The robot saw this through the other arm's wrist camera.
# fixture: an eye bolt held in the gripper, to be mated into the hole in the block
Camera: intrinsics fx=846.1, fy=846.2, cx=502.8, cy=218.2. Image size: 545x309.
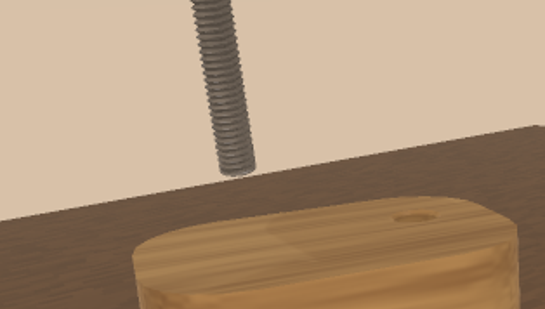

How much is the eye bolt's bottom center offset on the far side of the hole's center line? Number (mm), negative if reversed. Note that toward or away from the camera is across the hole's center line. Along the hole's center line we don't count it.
25.3
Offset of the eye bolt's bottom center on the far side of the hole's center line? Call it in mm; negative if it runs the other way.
25.3
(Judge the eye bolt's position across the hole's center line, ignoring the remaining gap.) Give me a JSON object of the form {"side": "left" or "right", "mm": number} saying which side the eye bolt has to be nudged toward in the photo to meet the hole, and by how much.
{"side": "right", "mm": 25.6}
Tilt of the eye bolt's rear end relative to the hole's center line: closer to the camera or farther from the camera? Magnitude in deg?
closer, 12°
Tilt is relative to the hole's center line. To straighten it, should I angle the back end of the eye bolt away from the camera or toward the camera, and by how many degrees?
Away from the camera, 12 degrees
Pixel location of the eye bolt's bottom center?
[238, 170]
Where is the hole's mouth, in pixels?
[415, 215]
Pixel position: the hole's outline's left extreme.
[393, 217]
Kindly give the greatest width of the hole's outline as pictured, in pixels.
44 px
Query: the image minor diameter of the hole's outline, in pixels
11 px
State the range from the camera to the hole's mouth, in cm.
12.1 cm
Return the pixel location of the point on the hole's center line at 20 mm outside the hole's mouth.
[405, 74]
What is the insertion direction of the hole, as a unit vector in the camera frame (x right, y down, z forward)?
[0.04, 0.97, 0.25]
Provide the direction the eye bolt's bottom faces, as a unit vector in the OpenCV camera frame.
[0.01, 0.89, 0.45]
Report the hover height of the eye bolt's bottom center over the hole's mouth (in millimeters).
4.0 mm
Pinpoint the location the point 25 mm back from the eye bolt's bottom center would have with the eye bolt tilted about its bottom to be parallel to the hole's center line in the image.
[219, 12]
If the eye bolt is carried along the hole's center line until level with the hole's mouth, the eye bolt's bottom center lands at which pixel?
[241, 193]
